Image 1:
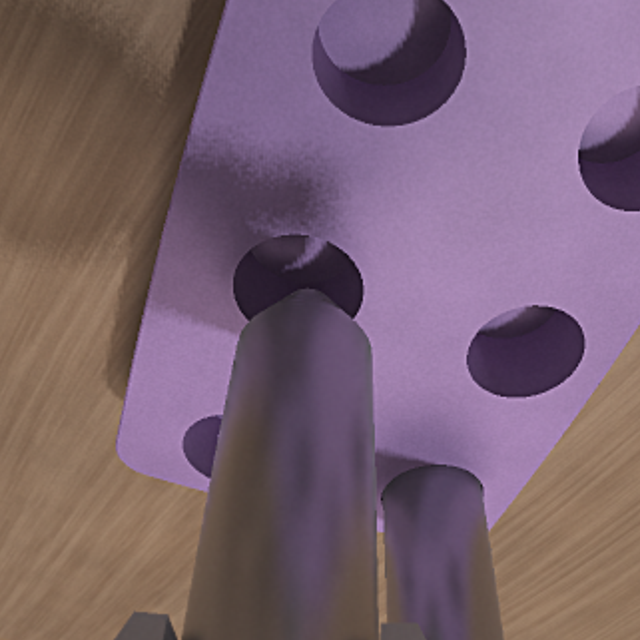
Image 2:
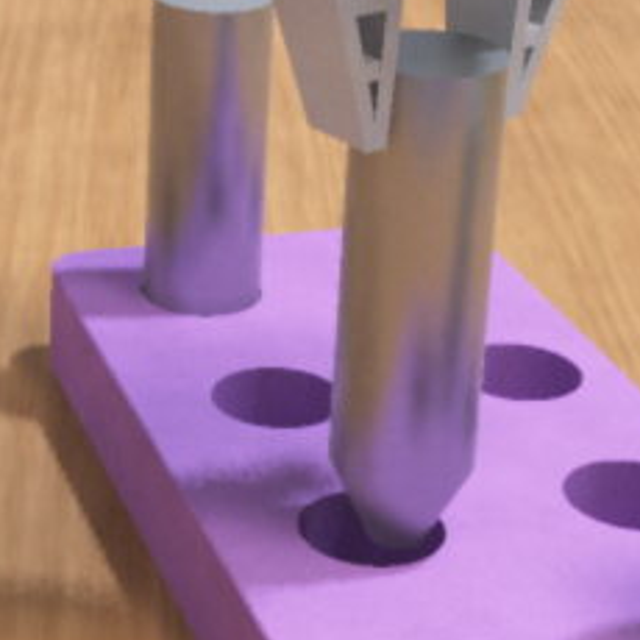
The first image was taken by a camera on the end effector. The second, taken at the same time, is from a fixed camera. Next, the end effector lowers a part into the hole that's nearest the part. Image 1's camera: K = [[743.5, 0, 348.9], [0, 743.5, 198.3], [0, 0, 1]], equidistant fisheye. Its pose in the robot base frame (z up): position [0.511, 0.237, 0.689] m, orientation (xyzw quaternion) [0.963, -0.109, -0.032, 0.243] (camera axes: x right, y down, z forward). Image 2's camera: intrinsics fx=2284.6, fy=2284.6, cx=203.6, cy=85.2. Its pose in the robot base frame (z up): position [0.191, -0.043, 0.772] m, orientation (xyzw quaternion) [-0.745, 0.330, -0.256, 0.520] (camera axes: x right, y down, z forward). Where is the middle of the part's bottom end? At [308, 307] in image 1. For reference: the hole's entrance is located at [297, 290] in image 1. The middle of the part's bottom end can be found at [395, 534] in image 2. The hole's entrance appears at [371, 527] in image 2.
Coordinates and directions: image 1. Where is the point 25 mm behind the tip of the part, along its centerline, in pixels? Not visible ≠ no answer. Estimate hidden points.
[300, 393]
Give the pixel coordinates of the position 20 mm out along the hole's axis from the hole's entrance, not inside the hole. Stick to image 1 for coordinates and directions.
[290, 356]
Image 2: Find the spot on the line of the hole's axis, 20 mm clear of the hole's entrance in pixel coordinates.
[378, 424]
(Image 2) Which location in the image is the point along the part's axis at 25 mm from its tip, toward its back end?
[405, 404]
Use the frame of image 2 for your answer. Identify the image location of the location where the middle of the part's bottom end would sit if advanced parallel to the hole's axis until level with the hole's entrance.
[395, 534]
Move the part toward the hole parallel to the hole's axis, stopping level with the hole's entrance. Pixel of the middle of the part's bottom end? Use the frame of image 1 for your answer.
[308, 307]
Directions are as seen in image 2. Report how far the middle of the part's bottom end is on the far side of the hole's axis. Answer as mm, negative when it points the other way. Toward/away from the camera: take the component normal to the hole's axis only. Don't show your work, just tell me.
-2
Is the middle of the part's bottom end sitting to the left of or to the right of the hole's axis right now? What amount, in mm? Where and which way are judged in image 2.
4 mm right
